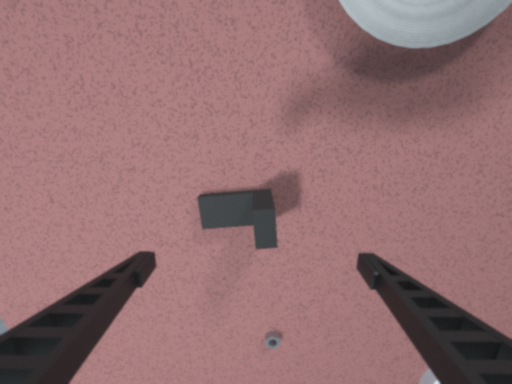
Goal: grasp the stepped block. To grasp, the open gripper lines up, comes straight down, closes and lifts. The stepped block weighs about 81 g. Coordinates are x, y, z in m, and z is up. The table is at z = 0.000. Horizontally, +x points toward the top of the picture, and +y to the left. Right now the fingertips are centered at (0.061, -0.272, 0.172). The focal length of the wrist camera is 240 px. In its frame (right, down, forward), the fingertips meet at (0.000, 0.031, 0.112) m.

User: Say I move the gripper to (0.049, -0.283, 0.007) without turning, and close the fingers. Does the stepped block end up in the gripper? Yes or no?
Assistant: No

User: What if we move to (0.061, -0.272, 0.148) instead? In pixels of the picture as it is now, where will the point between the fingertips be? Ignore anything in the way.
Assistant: (256, 235)

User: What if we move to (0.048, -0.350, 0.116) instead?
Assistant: (367, 231)
